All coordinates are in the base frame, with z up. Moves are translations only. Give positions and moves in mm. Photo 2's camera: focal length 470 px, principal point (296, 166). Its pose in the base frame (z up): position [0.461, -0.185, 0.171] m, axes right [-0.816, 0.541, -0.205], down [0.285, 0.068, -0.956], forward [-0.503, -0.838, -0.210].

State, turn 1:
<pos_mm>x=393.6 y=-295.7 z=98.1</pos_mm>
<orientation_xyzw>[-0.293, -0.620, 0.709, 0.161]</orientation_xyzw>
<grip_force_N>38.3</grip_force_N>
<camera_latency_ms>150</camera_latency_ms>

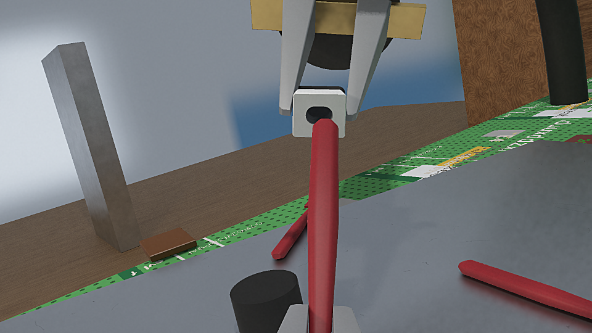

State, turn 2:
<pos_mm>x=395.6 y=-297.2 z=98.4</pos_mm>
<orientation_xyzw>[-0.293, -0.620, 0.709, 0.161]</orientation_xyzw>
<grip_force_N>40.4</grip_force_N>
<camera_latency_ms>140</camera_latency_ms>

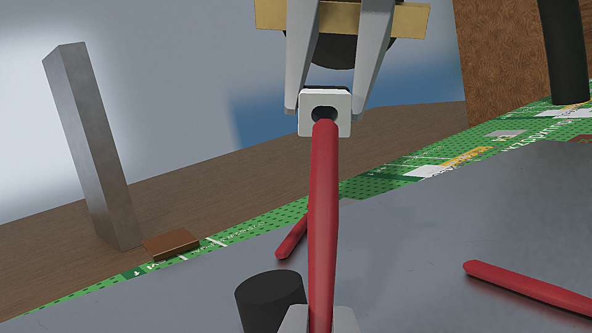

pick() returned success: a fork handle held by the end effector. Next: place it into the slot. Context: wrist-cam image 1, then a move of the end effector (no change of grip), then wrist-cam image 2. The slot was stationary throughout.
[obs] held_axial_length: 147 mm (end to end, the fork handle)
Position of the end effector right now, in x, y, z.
x=395.6 y=-297.2 z=98.4
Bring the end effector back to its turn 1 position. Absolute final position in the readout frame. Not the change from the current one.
x=393.6 y=-295.7 z=98.1
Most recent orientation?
[-0.293, -0.620, 0.709, 0.161]
